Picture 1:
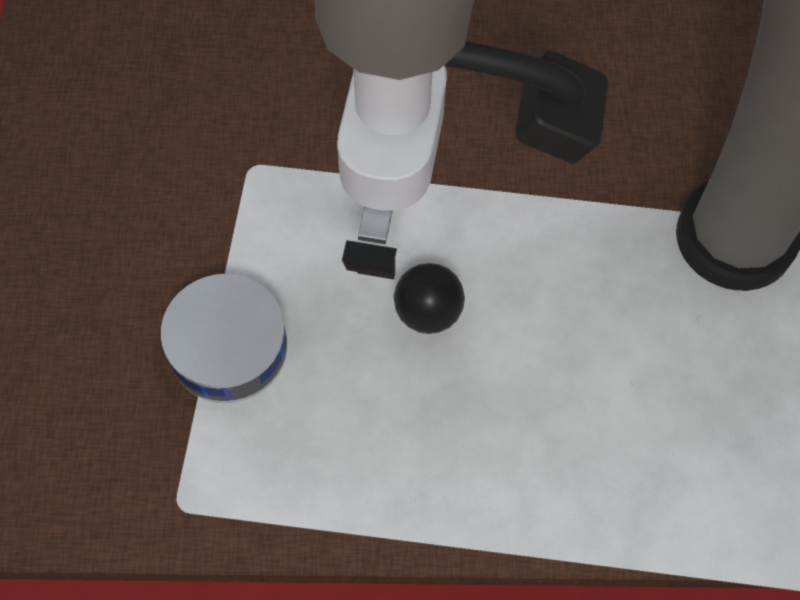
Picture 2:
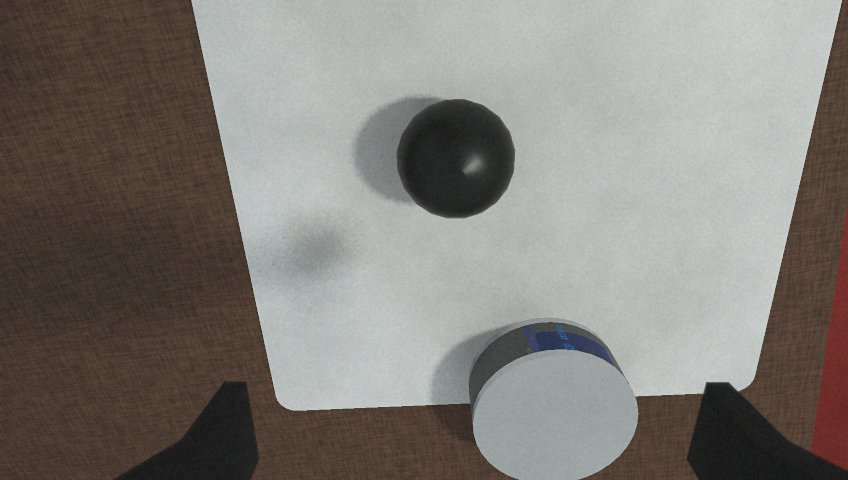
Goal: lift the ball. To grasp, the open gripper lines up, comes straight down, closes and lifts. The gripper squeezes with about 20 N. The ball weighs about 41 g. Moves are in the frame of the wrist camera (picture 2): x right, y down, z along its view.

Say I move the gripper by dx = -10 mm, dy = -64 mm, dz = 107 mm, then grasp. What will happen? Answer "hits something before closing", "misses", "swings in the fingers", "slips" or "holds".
holds

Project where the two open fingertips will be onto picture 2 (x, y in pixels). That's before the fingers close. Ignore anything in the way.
[310, 186] and [540, 185]

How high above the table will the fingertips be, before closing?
31 mm
